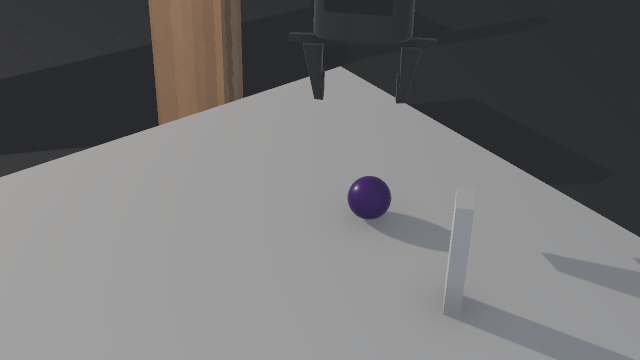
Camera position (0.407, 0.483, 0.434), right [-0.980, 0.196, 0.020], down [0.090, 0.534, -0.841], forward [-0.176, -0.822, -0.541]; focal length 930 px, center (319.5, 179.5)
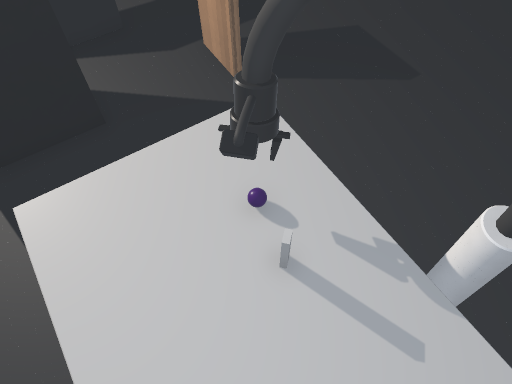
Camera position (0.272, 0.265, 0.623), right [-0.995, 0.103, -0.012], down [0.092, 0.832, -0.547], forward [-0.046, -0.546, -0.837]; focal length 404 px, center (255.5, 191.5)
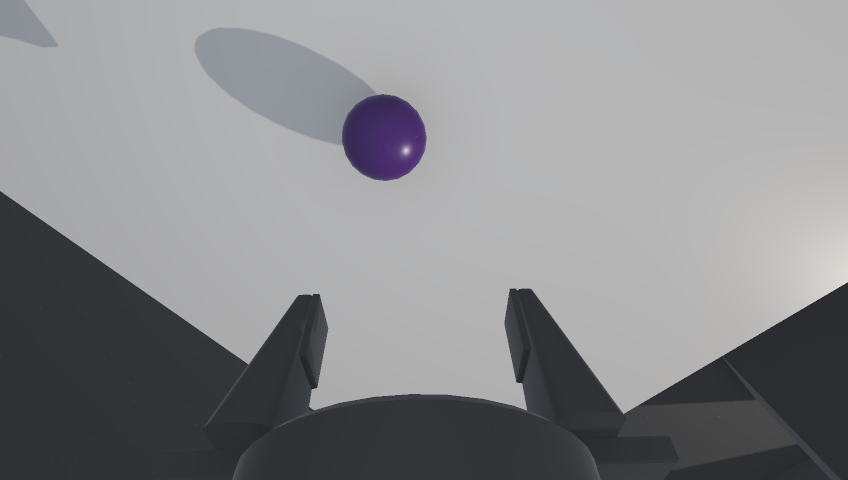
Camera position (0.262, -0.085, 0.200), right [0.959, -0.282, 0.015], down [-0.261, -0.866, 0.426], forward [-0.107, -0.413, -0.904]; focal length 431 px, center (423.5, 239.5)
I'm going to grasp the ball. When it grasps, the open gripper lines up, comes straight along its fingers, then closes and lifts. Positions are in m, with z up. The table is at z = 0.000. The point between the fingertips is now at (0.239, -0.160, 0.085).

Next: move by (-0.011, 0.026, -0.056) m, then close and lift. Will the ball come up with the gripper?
No

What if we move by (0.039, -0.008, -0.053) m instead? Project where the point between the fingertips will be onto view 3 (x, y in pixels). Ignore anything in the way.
(507, 231)

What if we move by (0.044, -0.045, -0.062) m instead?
(531, 286)

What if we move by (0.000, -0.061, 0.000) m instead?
(462, 437)

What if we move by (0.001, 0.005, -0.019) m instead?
(412, 265)

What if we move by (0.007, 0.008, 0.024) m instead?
(433, 329)

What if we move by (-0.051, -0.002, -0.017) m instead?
(285, 321)

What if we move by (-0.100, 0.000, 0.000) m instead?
(137, 379)

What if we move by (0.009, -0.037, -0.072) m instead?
(454, 280)
